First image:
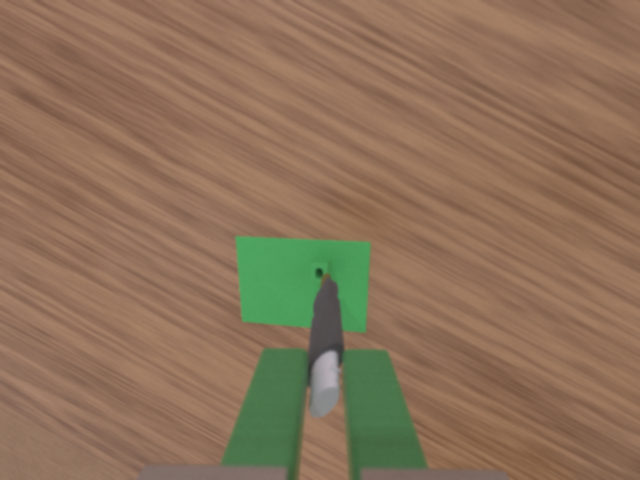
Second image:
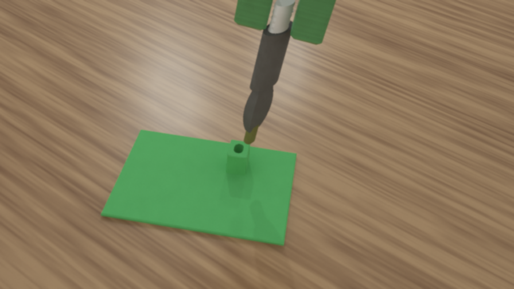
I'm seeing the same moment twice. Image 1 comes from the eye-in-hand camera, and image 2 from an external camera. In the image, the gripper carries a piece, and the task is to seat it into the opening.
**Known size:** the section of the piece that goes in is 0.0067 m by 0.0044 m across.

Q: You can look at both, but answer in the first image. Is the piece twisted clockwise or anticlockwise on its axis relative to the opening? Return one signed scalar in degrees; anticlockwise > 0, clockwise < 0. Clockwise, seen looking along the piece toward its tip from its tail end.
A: -32
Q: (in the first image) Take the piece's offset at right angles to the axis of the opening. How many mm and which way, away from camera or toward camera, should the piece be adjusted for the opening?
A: 2 mm away from the camera.
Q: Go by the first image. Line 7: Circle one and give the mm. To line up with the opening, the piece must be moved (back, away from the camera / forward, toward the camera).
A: Back, away from the camera, 2 mm
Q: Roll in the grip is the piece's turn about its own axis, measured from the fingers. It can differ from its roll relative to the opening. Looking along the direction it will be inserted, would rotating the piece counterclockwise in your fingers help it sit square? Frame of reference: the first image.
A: Yes
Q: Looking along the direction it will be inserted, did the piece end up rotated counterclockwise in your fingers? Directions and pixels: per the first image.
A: No
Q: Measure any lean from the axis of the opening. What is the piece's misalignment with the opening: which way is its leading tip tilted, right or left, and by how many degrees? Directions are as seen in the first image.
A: Left, 7 degrees
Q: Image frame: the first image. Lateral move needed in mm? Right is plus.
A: -5 mm
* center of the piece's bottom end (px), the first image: (325, 278)
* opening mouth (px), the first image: (318, 273)
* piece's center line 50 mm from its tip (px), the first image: (325, 332)
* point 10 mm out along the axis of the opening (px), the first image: (316, 280)
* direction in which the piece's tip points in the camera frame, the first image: [0.01, -0.25, 0.97]
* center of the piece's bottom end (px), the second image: (249, 140)
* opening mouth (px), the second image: (238, 148)
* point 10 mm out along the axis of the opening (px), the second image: (239, 133)
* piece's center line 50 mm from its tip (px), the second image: (270, 60)
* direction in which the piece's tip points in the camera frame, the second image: [-0.19, 0.70, 0.68]
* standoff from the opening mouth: 6 mm
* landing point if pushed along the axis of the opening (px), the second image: (248, 149)
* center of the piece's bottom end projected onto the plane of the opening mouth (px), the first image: (327, 273)
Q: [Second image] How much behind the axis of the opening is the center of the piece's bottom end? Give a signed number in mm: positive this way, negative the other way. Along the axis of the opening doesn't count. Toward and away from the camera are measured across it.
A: 0
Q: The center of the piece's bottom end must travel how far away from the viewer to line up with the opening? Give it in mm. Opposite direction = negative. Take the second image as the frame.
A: 0
